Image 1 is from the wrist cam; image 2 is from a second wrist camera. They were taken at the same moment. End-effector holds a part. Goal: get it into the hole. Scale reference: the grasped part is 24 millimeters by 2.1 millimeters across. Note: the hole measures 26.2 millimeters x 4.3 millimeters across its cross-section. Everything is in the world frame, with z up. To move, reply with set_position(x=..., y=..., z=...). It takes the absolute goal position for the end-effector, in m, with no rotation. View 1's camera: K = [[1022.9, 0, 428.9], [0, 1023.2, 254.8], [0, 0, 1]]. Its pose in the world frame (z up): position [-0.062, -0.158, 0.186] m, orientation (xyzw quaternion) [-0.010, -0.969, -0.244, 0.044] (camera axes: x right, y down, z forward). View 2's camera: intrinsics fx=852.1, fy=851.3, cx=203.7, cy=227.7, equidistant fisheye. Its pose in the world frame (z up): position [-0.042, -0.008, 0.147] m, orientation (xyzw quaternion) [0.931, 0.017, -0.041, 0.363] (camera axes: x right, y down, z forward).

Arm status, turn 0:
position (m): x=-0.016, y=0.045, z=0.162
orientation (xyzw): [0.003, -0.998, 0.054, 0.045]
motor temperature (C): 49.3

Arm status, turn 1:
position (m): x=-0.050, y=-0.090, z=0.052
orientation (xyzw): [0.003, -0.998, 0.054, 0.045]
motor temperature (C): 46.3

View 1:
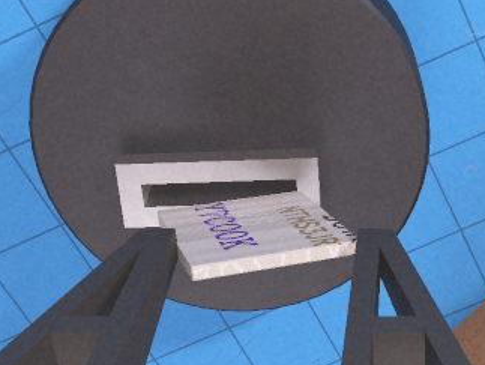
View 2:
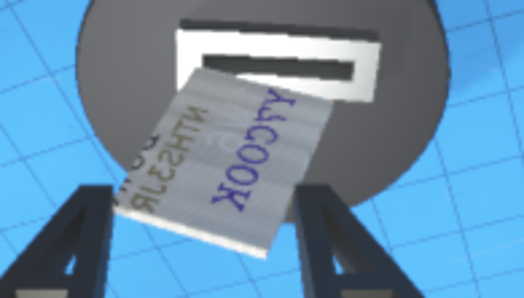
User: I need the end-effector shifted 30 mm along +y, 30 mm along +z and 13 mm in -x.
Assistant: set_position(x=-0.063, y=-0.060, z=0.082)

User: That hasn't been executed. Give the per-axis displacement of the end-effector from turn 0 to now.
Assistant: x=-0.034, y=-0.135, z=-0.110
